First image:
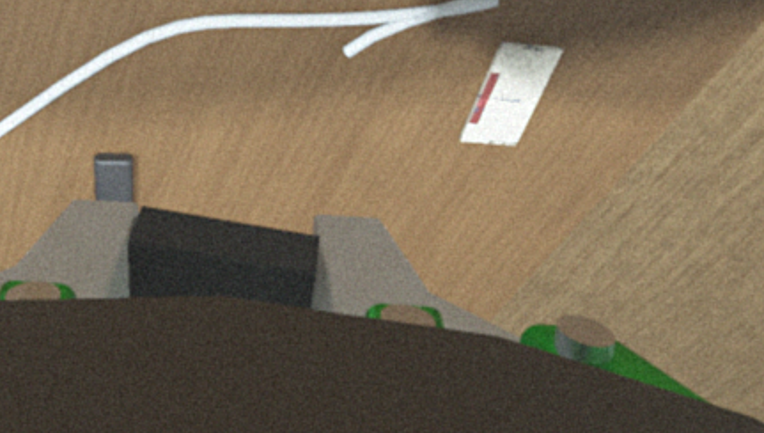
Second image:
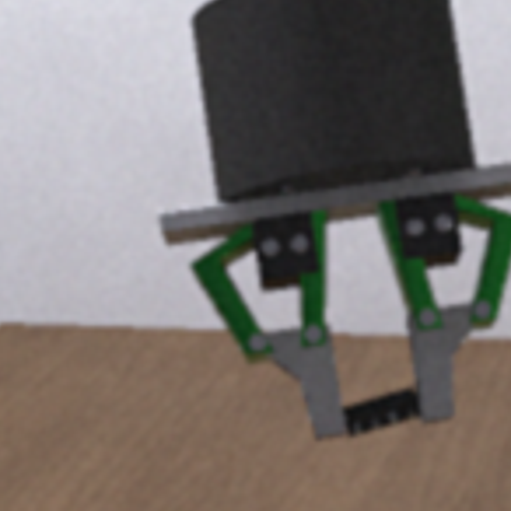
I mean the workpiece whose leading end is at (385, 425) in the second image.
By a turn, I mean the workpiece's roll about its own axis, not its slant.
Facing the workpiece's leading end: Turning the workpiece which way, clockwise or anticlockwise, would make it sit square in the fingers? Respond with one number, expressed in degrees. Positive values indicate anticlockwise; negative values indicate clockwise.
-8

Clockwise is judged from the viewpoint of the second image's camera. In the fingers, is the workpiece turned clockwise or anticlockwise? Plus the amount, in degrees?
Anticlockwise, 8°

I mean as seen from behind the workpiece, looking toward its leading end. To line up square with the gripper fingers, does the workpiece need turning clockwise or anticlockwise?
Anticlockwise
